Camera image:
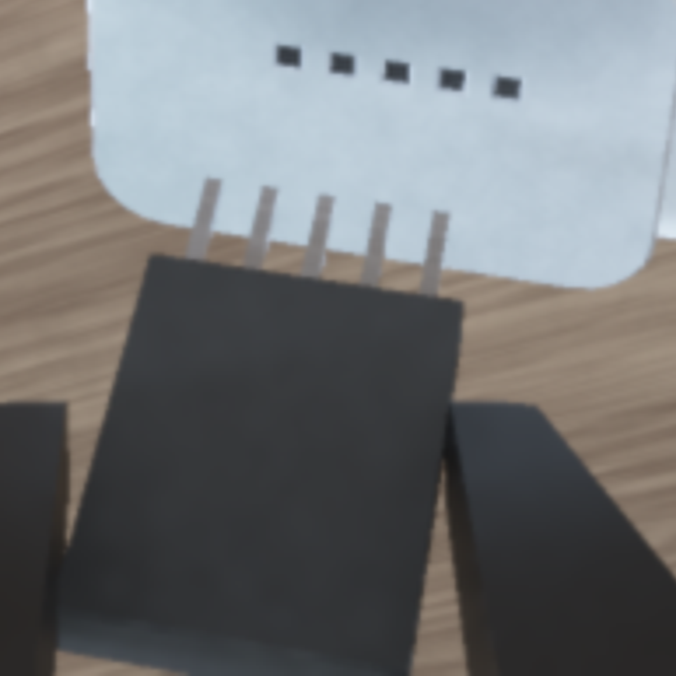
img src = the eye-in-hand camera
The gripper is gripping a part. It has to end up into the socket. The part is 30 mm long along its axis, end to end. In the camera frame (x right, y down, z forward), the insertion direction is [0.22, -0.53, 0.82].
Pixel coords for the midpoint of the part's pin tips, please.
(327, 200)
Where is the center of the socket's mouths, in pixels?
(396, 74)
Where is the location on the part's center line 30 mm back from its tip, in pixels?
(228, 655)
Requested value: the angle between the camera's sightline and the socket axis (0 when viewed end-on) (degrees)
39.5 degrees
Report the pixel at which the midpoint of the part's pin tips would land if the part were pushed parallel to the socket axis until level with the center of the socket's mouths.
(352, 103)
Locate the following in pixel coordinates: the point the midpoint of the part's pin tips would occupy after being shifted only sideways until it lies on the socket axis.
(373, 170)
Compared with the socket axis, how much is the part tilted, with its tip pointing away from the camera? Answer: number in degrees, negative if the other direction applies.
-9.2
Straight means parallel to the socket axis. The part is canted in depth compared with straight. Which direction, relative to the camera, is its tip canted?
Toward the camera
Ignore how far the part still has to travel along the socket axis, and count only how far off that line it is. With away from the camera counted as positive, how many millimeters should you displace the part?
-3.3 mm
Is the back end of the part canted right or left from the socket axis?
Right
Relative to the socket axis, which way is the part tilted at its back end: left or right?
Right
